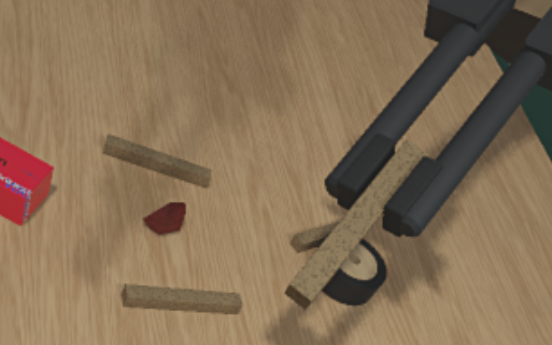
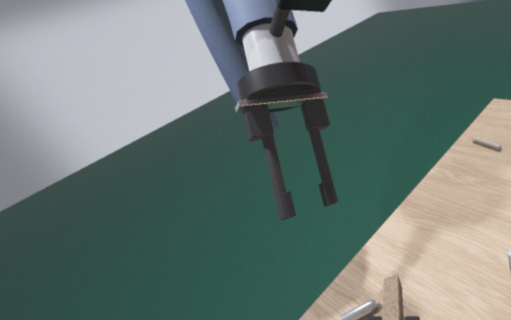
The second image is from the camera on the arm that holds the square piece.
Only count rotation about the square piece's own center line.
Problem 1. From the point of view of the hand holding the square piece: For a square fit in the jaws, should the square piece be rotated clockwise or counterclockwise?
Clockwise

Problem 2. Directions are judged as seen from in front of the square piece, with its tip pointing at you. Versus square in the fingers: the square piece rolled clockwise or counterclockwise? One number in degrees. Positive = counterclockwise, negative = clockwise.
-18

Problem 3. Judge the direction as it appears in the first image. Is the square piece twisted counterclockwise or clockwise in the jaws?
Clockwise

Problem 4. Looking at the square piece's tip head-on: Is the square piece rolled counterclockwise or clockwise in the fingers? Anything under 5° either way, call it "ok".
Clockwise
